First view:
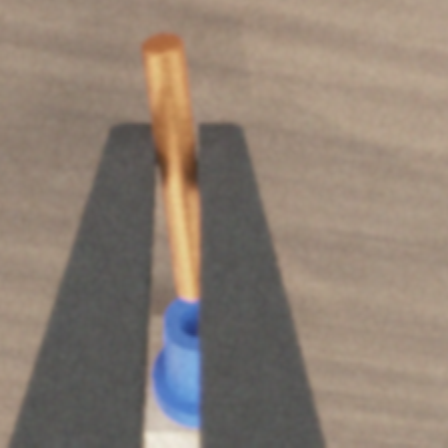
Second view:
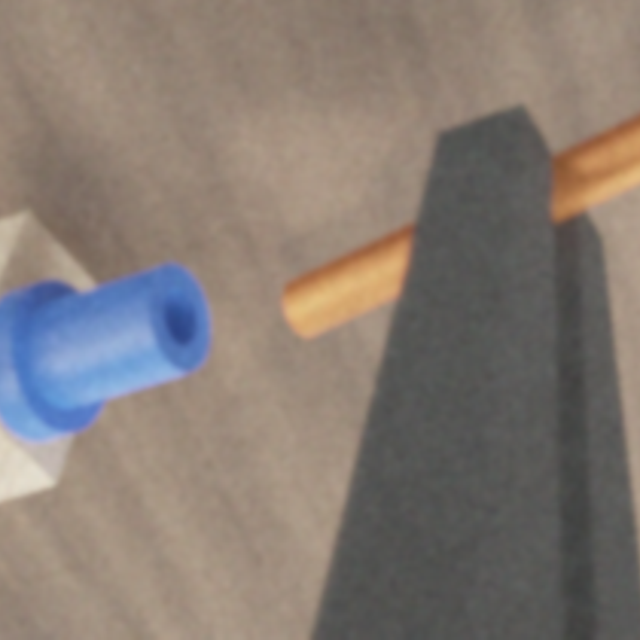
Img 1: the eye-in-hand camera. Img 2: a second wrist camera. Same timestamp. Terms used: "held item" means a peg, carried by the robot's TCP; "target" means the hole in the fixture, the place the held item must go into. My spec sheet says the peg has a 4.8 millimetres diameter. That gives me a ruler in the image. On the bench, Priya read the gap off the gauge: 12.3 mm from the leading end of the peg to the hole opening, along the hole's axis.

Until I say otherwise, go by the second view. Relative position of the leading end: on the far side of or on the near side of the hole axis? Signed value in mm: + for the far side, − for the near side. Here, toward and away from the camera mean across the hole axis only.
-2.7

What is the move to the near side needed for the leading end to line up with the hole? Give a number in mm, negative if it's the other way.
-2.7

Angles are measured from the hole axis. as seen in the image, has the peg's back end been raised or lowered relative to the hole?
it's been raised.

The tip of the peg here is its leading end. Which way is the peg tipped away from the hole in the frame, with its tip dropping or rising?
dropping

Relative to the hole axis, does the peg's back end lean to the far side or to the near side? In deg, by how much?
0.3° to the far side

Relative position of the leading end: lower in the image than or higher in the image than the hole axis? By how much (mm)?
2.3 mm lower
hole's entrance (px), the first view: (196,321)
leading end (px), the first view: (194,286)
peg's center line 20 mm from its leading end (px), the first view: (178,166)
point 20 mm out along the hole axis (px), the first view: (195,224)
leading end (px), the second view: (297,309)
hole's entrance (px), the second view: (180,317)
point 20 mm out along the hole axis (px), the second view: (388,251)
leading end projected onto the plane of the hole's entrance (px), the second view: (168,349)
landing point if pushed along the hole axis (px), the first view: (194,344)

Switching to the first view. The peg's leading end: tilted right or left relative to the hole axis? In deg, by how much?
5.0° right

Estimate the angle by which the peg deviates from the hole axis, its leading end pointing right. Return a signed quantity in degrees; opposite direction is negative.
+5.0
